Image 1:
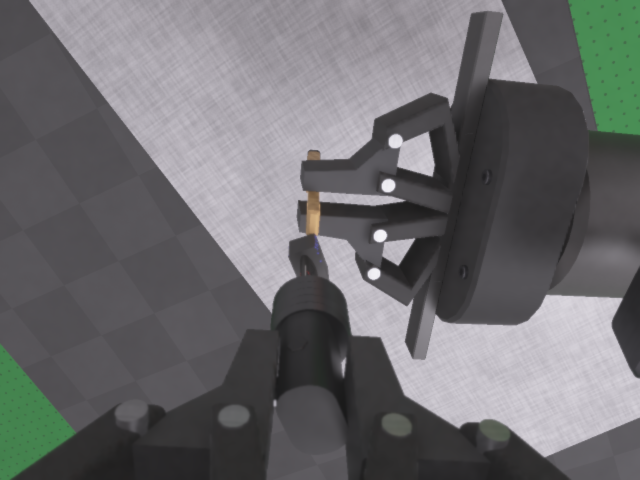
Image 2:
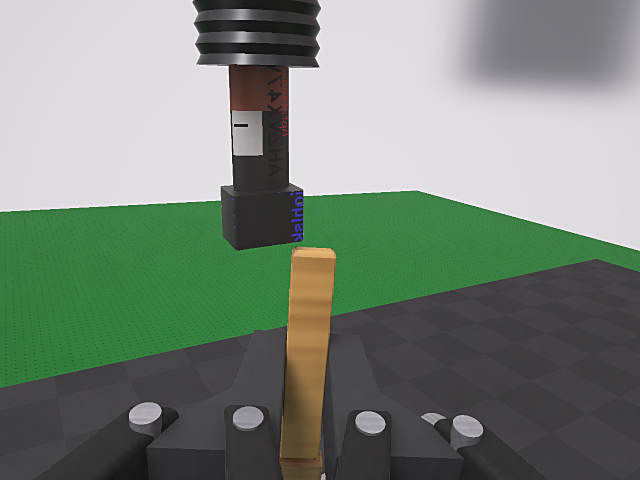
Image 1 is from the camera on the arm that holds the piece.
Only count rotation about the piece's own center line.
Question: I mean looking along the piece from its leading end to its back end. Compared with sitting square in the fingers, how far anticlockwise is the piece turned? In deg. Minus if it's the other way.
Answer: -23
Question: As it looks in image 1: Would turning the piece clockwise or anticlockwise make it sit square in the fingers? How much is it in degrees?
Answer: 23° clockwise
